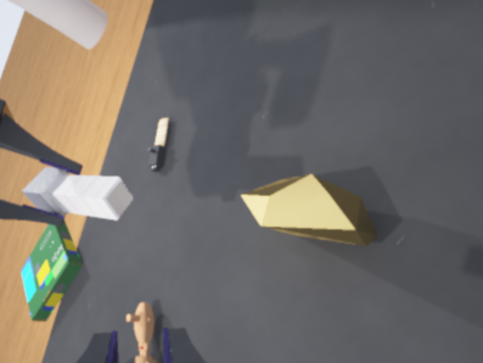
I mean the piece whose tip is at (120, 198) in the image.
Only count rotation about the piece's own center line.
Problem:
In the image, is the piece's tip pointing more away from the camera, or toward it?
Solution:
toward
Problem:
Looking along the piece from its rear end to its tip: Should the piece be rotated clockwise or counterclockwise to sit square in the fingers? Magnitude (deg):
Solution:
clockwise, 28°
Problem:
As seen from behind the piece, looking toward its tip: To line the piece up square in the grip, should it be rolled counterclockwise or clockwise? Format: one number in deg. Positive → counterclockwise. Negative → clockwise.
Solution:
-28
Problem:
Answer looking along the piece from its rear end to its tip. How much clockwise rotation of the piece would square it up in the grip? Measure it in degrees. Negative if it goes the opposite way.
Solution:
+28
